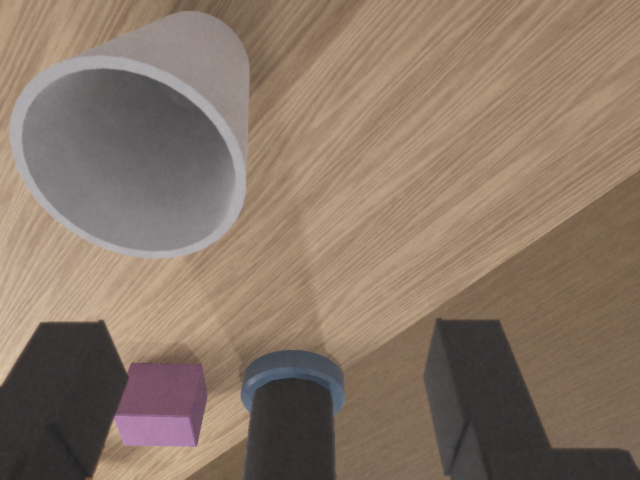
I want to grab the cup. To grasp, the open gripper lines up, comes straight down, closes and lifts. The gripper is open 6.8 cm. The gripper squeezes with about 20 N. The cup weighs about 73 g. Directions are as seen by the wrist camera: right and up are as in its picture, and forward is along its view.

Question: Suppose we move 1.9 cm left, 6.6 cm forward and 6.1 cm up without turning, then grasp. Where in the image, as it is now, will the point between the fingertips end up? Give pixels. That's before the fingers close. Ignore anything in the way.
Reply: (239, 138)

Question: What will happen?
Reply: It's held firmly, and lifts cleanly.

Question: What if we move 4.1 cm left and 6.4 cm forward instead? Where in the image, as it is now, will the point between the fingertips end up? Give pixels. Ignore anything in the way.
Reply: (178, 306)

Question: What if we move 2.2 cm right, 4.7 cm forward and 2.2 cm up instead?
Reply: (356, 244)

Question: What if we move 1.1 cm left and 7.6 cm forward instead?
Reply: (265, 302)
